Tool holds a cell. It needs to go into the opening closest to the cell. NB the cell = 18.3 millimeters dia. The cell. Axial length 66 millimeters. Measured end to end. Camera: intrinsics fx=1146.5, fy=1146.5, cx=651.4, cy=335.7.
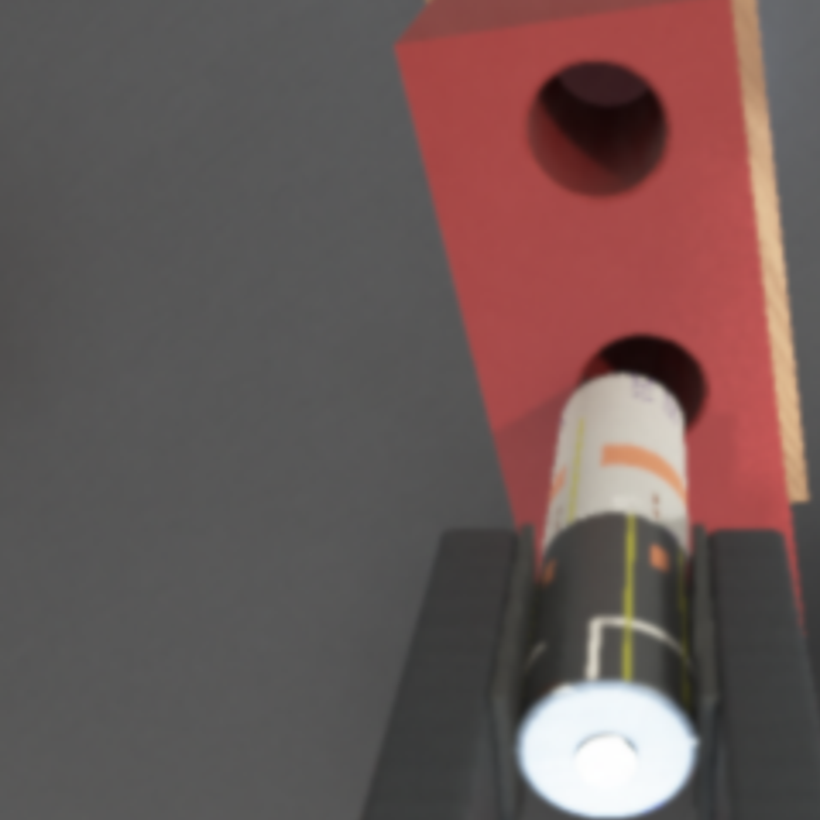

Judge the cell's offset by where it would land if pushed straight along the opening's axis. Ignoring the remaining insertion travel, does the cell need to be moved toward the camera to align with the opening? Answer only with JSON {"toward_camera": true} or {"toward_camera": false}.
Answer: {"toward_camera": true}
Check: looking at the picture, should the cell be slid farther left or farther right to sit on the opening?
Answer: Farther right
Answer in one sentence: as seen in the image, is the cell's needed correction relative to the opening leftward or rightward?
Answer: Its needed correction is rightward.
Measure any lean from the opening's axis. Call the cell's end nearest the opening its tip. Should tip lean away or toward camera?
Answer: toward
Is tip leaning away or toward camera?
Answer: away
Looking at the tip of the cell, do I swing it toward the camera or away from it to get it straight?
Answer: Toward
